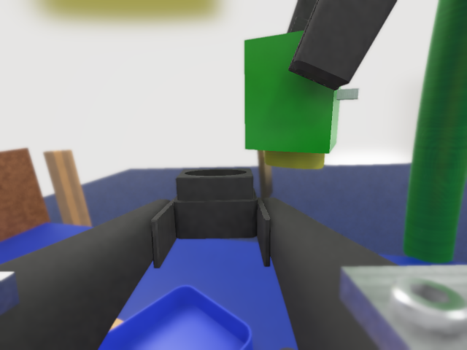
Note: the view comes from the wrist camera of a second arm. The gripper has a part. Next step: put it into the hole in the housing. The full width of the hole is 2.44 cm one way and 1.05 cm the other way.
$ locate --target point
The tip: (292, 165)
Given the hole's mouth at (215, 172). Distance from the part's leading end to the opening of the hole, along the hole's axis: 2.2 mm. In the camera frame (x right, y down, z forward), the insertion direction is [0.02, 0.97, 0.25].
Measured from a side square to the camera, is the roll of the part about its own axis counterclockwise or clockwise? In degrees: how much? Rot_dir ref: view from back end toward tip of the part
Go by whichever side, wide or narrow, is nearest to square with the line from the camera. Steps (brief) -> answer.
Across its tip, its midline runs from (266, 163) to (321, 168)
Square to the camera, that would run from (265, 165) to (321, 166)
So it's rolled about 13° clockwise
=> 13° clockwise
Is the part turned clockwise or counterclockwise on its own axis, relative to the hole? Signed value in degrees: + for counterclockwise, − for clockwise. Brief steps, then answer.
Across its tip, its midline runs from (266, 163) to (321, 168)
Matched to the hole, that would run from (265, 166) to (320, 165)
So it's rolled about 26° clockwise
=> -26
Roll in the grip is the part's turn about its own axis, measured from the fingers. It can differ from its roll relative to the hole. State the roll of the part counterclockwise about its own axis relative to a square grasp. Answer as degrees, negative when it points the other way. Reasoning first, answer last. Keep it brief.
Across its tip, its midline runs from (266, 163) to (321, 168)
Square in the fingers, that would run from (265, 166) to (320, 165)
So it's rolled about 26° clockwise
=> -26
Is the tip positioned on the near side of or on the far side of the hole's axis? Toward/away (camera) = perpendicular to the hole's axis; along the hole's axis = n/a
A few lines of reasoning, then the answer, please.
Tip at (292, 165), hole at (215, 172)
Gap along the axis ≈ 2.2 mm
Pushed straight in, it lands at (292, 171)
Its miss has a component of 1.5 px to the far side
Scale that way ≈ 0.6 px/mm
Offset = 1.5 / 0.6 = 2.5 mm
=> Far side
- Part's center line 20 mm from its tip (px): (294, 113)
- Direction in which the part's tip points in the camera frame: [0.02, 0.97, 0.24]
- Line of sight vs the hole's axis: 76°
